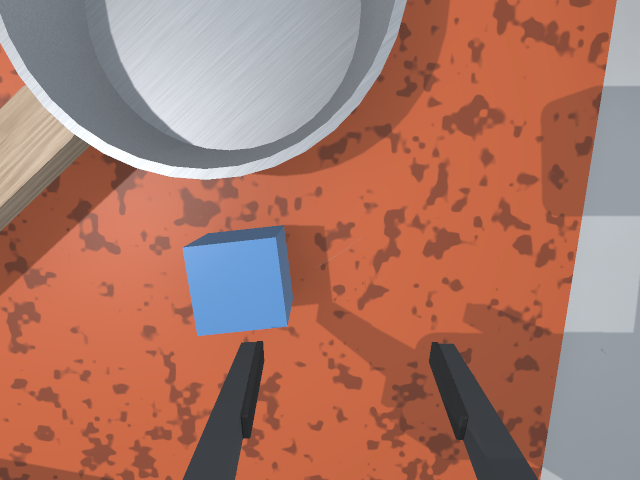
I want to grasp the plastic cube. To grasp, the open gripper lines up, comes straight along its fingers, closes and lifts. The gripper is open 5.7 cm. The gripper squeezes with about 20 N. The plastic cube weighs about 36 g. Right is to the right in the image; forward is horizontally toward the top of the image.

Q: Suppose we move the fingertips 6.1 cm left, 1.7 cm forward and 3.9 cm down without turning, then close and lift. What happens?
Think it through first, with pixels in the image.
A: Open fingertips: [134, 275] and [266, 276]
Their height above the table: 0.9 cm
Way in: a finger hits the plastic cube at [259, 321].
Answer: A finger hits the plastic cube on the way in.

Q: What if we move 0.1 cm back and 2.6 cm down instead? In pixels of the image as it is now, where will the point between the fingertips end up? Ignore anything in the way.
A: [342, 326]

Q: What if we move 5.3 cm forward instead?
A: [348, 196]
